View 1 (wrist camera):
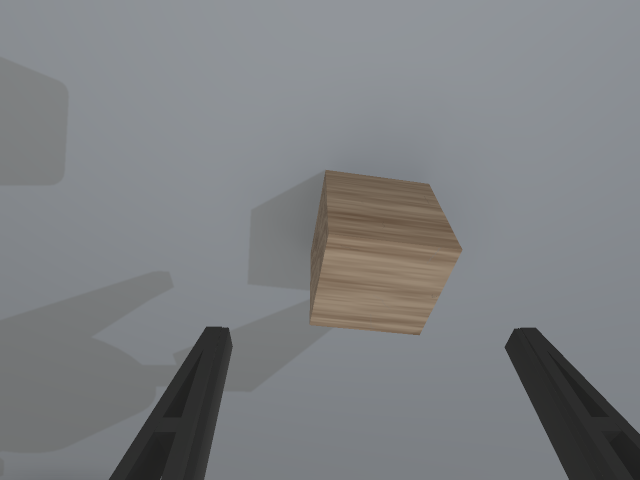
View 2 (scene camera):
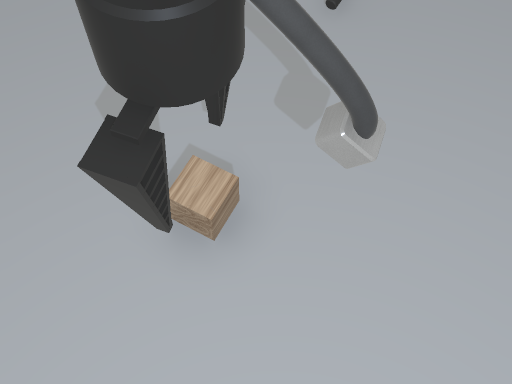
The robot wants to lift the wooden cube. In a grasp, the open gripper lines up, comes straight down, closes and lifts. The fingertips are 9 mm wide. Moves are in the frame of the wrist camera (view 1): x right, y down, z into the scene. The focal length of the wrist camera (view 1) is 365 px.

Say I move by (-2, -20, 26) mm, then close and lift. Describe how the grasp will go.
It's held firmly, and lifts cleanly.
